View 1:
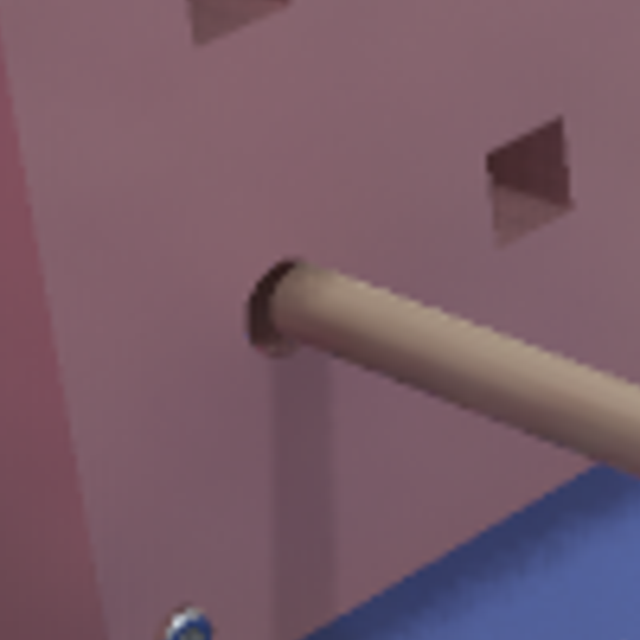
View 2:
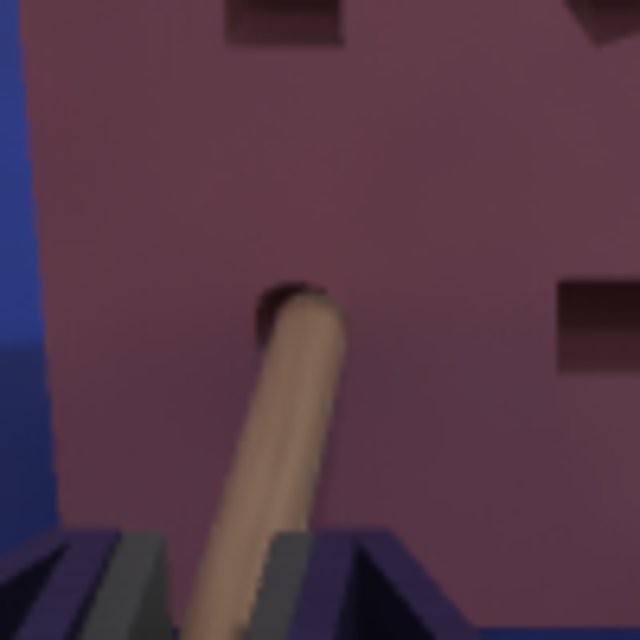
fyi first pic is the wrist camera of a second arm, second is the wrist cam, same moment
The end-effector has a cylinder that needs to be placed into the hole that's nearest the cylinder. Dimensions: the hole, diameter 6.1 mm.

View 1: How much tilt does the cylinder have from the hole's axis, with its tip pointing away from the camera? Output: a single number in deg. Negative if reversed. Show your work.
If it were straight, the cylinder would be seen about 45° from end-on
It's seen about 45° from end-on
Its back end leans 45 - 45 = 0°
Final answer: 0
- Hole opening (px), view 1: [285, 308]
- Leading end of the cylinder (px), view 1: [301, 301]
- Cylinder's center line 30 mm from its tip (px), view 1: [622, 426]
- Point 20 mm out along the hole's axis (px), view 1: [492, 392]
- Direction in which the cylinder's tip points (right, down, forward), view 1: [-0.74, -0.25, 0.63]
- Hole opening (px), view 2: [295, 326]
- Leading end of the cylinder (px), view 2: [312, 326]
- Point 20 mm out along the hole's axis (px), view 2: [264, 429]
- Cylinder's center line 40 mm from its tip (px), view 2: [251, 560]
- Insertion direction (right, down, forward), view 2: [-0.02, -0.36, 0.93]
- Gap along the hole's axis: 0.2 mm
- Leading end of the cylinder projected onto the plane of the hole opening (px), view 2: [312, 325]
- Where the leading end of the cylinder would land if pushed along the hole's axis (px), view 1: [299, 300]
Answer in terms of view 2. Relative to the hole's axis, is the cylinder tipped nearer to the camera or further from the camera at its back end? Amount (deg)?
0°
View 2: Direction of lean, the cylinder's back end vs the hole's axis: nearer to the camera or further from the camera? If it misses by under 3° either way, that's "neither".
neither
